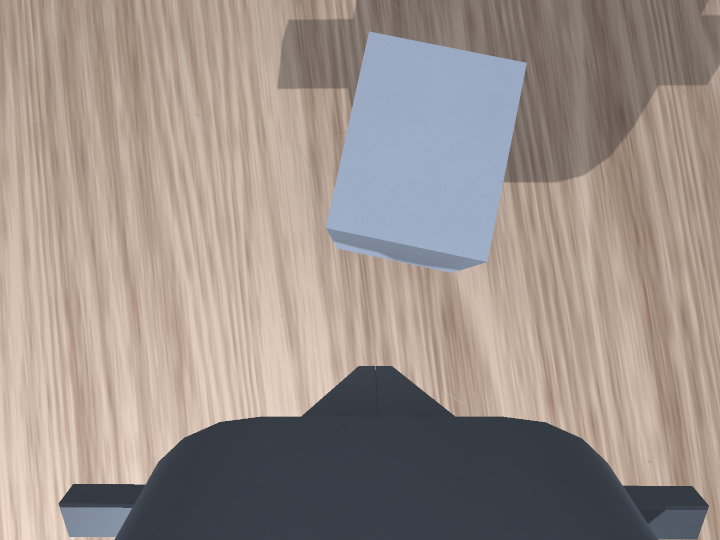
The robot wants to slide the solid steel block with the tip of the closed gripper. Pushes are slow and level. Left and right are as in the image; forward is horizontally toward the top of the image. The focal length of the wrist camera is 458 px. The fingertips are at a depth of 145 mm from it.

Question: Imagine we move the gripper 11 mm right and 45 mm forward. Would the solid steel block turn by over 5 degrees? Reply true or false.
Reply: false
